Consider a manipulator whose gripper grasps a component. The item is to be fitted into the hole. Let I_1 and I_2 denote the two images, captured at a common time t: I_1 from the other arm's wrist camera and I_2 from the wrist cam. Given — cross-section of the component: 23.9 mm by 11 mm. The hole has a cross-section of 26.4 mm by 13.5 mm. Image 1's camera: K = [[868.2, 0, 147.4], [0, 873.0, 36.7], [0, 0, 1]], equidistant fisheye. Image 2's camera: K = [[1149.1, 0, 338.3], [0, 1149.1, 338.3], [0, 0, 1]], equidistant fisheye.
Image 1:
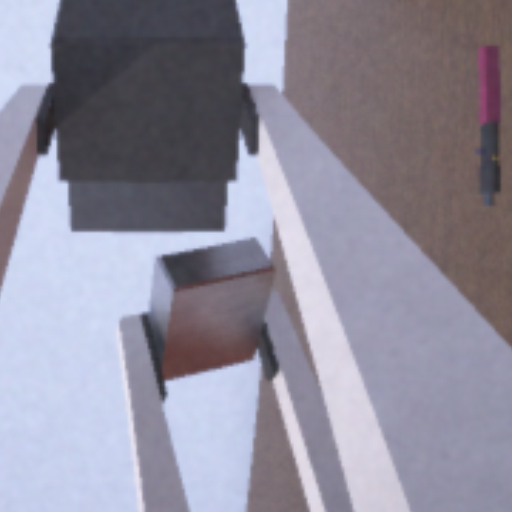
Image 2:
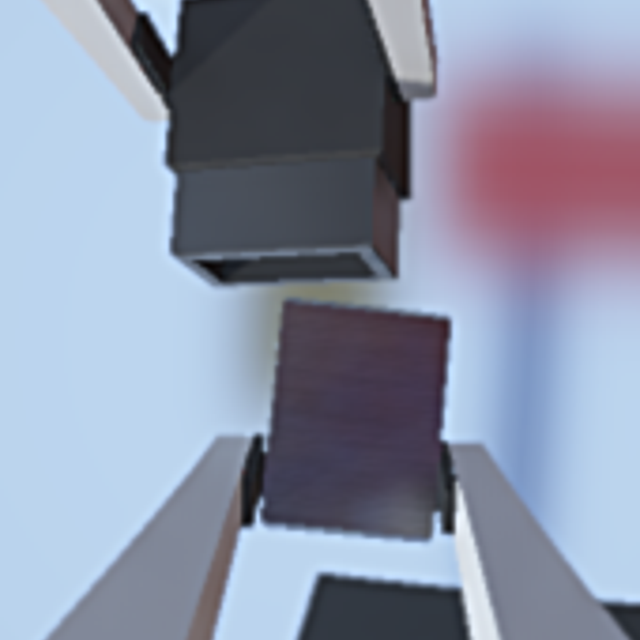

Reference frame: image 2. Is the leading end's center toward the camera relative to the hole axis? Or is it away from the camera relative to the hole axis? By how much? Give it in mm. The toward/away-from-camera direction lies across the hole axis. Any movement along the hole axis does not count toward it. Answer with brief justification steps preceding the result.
Image 2: leading end at (364, 311), hole at (286, 268)
Image 1: leading end at (216, 261), hole at (147, 205)
Let g be the gap along the axis, d the offset away from image 2's camera, and s the offset to the right in image 2
s ≈ 12.0 mm
In image 2 it looks 5.6 mm out along the axis: 0.96 g + 0.28 d - 0.01 s = 5.6
In image 1 it looks 12.0 mm out along the axis: 0.79 g - 0.59 d - 0.17 s = 12.0
Solving: g = 9.3 mm, d = -11.4 mm
So: 11.4 mm toward
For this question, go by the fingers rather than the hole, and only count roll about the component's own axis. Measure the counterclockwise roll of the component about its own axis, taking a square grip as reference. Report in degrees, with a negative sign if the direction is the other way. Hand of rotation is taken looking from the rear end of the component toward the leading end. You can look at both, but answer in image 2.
-5
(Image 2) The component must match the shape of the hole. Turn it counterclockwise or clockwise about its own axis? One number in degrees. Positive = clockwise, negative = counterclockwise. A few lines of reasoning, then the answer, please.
Across its leading end, its midline runs from (287, 303) to (441, 320)
Matched to the hole, that would run from (291, 308) to (441, 315)
So it's rolled about 19° clockwise
So: -19
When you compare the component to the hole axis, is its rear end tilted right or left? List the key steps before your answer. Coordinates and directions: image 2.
Leading end at (364, 311)
30 mm back along its center line: (344, 520)
If it were straight, that would be at (358, 520)
The difference has a component of 13.5 px left
At about 7.13 px/mm, that's 13.5 / 7.13 = 1.9 mm
Its rear end leans asin(1.9 / 30) = 4° that way, so its leading end points right
So: Left
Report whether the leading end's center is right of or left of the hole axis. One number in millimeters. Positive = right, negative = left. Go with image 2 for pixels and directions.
+12.0
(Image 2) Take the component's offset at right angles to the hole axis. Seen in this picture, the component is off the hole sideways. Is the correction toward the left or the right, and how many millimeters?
Toward the left, 12.0 mm
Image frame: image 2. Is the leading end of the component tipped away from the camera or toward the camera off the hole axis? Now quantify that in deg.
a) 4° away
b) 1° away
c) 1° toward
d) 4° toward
d
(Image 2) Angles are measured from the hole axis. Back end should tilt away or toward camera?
toward
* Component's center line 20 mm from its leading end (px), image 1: (205, 323)
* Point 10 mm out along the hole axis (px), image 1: (147, 240)
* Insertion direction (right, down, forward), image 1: [0.00, -0.89, -0.45]
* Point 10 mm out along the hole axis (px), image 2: (283, 331)
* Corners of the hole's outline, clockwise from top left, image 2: (191, 260), (358, 252), (378, 277), (222, 283)
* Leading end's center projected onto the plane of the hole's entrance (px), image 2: (366, 249)
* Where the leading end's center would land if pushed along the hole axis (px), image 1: (218, 227)
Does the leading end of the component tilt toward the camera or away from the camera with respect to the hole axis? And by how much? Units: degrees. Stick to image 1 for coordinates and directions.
2° toward
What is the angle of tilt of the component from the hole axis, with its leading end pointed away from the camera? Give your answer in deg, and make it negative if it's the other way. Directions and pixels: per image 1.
-2
